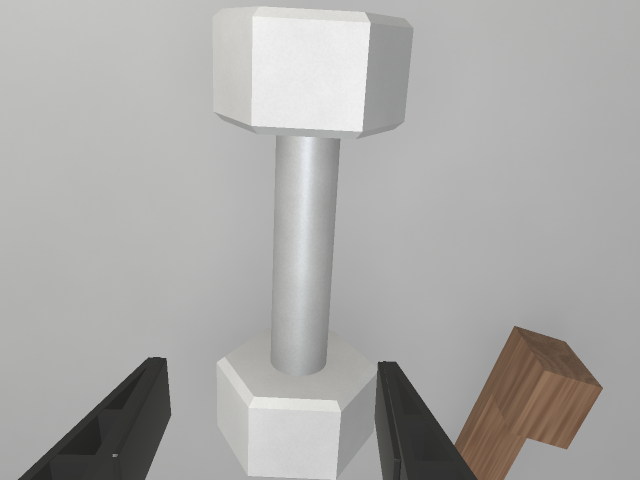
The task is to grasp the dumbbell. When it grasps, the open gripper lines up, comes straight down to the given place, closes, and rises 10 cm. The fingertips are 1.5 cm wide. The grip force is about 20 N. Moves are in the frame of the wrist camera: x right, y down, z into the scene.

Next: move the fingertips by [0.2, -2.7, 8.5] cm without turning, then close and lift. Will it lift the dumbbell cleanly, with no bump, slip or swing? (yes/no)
no

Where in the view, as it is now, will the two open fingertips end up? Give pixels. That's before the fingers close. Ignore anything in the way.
[233, 255] and [358, 257]

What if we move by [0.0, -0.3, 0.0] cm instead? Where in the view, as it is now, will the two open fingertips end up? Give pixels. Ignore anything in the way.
[169, 375] and [375, 379]

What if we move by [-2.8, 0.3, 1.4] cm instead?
[72, 384] and [258, 387]

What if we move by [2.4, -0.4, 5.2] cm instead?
[286, 332] and [434, 334]

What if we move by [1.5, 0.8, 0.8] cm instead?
[238, 411] and [433, 414]
